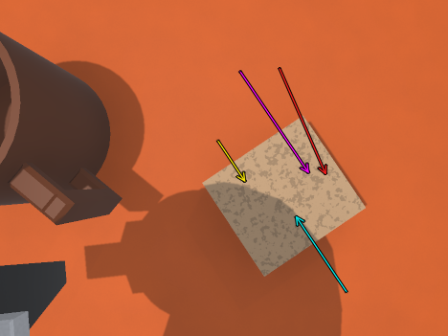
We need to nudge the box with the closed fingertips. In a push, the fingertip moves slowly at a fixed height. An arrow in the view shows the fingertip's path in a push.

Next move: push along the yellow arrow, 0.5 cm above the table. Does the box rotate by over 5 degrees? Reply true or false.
true
